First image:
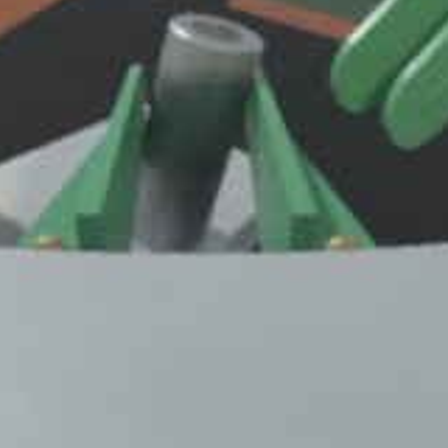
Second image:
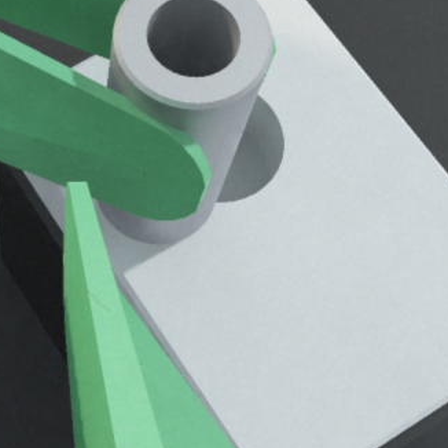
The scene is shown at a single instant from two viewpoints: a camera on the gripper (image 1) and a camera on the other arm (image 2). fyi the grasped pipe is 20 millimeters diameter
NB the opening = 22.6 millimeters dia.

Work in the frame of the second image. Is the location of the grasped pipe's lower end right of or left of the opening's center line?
left

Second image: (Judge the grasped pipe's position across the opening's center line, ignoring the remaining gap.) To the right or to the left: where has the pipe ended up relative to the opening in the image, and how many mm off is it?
To the left, 7.2 mm

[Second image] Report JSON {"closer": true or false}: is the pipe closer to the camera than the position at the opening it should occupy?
{"closer": true}

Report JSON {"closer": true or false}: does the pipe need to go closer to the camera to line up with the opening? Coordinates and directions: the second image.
{"closer": false}
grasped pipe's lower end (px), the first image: (164, 226)
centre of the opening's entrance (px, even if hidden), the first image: (115, 203)
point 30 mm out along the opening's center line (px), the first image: (140, 93)
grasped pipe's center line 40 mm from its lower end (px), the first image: (206, 73)
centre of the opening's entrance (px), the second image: (216, 139)
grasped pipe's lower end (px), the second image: (155, 186)
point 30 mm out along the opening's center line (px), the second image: (245, 52)
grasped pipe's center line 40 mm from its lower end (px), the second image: (184, 72)
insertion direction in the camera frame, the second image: [0.02, 0.40, 0.92]
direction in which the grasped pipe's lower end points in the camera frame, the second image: [0.02, 0.40, 0.92]
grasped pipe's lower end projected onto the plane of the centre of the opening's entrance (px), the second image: (155, 187)
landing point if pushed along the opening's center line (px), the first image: (163, 226)
